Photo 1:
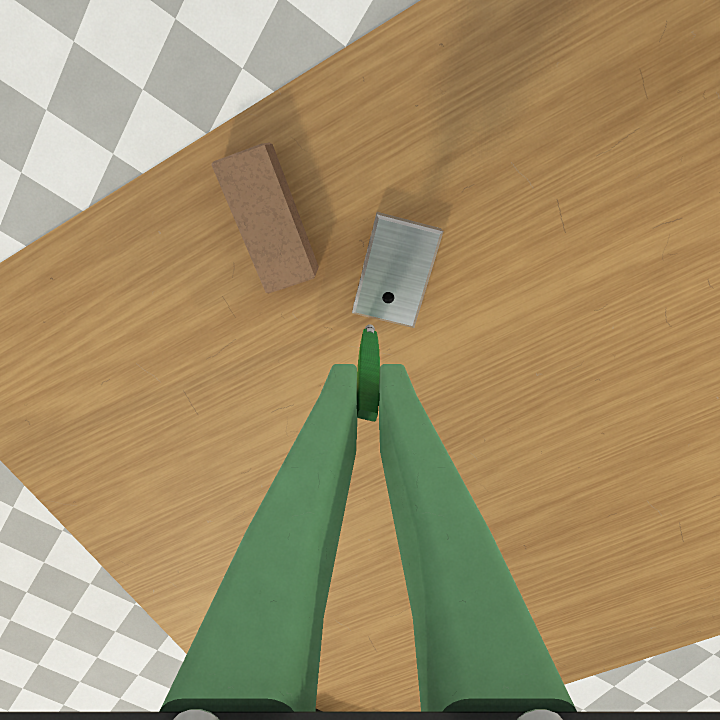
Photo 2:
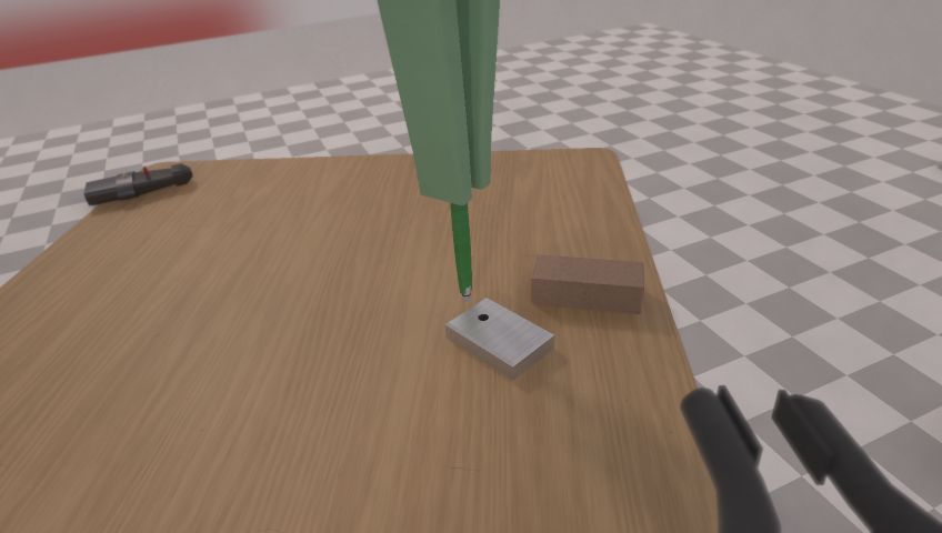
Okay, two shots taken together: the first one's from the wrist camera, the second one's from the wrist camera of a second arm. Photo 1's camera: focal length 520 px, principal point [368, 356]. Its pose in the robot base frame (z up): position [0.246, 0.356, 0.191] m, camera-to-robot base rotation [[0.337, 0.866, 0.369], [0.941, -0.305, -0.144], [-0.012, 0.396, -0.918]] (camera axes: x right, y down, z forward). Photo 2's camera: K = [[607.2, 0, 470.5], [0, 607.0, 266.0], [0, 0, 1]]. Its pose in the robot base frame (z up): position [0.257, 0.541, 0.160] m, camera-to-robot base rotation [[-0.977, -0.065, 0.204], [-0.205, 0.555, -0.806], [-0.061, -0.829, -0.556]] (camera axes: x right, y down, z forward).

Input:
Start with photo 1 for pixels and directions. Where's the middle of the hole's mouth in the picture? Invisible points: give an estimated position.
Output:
[388, 297]

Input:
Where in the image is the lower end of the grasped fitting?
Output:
[369, 329]

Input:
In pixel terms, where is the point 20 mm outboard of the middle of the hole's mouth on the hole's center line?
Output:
[389, 314]

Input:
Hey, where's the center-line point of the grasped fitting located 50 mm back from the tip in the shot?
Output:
[368, 385]

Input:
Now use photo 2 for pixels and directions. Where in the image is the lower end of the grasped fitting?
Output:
[466, 299]

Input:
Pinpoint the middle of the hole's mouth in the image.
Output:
[483, 317]

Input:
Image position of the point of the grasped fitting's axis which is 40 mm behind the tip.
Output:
[460, 221]

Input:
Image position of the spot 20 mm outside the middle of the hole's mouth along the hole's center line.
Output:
[480, 279]

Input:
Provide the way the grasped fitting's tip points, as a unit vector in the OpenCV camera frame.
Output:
[0.06, 0.83, 0.56]

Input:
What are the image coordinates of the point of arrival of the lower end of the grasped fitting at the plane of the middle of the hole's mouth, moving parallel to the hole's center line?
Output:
[466, 300]

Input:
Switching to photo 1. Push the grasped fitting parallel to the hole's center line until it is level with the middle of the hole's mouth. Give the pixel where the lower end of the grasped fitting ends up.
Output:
[369, 328]

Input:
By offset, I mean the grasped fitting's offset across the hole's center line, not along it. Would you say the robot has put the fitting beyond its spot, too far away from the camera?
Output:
Yes

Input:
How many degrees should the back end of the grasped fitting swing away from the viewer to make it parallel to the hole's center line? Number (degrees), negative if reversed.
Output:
0
